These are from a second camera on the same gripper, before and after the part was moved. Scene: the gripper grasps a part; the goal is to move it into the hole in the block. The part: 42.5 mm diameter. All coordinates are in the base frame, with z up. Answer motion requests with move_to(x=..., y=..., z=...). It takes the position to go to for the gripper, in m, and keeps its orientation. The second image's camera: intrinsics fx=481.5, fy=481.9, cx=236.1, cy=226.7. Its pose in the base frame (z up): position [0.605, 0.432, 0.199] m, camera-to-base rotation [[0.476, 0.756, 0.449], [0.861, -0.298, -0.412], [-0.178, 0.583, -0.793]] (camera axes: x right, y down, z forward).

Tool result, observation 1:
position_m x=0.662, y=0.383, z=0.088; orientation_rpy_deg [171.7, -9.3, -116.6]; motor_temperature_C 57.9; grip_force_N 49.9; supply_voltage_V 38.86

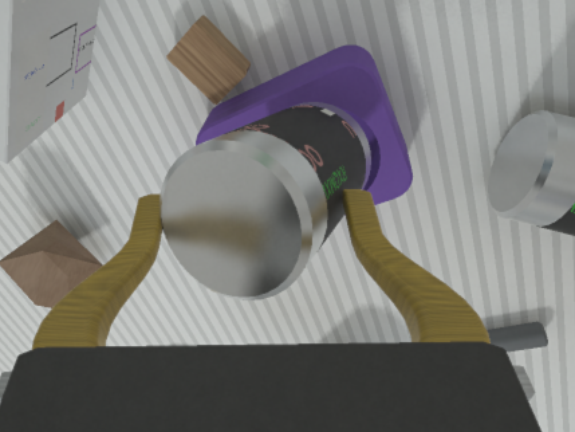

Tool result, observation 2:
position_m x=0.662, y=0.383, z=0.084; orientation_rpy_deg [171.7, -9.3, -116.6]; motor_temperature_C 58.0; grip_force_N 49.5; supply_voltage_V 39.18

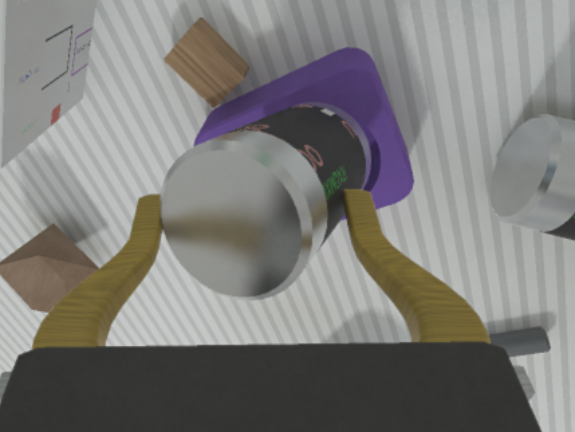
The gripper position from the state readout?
x=0.662, y=0.383, z=0.084
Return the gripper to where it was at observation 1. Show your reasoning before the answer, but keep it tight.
Now at x=0.662, y=0.383, z=0.084
Move by x=0.000, y=0.000, z=0.004
x: 0.662 + 0.000 = 0.662
y: 0.383 + 0.000 = 0.383
z: 0.084 + 0.004 = 0.088
=> move_to(x=0.662, y=0.383, z=0.088)
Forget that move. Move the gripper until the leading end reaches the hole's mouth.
move_to(x=0.670, y=0.381, z=0.073)
